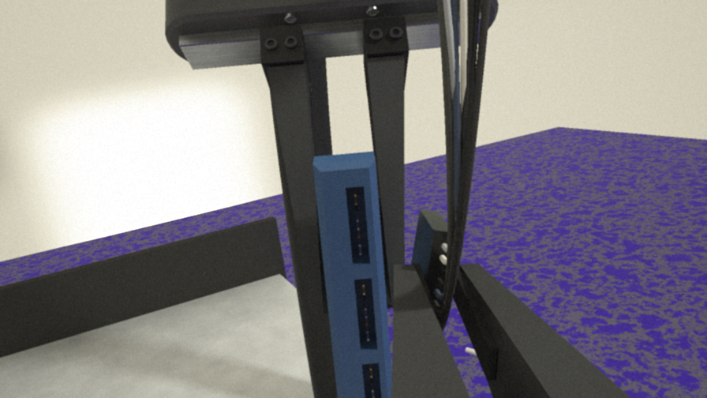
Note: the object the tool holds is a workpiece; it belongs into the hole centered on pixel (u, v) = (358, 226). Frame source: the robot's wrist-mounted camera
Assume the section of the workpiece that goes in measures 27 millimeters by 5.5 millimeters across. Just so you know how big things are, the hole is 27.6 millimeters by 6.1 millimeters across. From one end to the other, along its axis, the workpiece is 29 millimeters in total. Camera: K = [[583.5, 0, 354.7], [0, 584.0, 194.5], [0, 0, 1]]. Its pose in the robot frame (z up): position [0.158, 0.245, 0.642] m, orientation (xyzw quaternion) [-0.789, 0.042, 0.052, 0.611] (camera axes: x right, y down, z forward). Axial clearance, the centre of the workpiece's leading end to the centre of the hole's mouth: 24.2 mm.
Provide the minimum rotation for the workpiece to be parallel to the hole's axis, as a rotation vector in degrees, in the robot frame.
[4, 0, 0]
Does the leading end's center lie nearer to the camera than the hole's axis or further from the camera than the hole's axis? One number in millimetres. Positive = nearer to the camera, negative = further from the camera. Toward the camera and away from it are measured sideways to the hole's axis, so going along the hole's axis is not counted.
-5.7
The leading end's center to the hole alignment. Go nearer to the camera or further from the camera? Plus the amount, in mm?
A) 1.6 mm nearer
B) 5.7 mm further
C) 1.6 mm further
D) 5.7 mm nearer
D
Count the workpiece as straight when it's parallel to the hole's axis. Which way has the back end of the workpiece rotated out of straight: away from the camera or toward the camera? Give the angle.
Toward the camera, 3.7°
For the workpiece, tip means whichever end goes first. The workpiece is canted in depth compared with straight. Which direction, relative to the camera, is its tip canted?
Away from the camera
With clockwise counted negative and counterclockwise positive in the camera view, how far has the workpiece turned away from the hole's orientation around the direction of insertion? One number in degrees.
-12.9°
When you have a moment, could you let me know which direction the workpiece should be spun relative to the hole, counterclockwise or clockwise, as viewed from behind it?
Counterclockwise
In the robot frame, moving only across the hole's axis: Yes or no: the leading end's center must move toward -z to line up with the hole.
no
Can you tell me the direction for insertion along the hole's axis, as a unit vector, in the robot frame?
[-0.03, 1.00, 0.00]
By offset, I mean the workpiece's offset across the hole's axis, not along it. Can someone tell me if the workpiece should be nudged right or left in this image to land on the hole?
It should be nudged left.
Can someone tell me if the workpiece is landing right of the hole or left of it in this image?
It's landing right of it.
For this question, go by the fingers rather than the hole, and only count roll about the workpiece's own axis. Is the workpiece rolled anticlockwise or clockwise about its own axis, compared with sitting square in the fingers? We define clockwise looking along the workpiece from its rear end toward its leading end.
clockwise
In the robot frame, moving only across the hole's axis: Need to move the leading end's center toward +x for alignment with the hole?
no
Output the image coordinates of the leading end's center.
(421,253)
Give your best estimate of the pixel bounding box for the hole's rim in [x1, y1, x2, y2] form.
[345, 186, 370, 265]
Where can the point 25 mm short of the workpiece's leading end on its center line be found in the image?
(434,280)
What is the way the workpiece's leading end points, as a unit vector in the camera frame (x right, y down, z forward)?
[-0.02, -0.18, 0.98]
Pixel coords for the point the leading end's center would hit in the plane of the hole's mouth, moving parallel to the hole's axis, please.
(411,229)
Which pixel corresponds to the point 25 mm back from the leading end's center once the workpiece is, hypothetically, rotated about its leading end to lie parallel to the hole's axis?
(435,286)
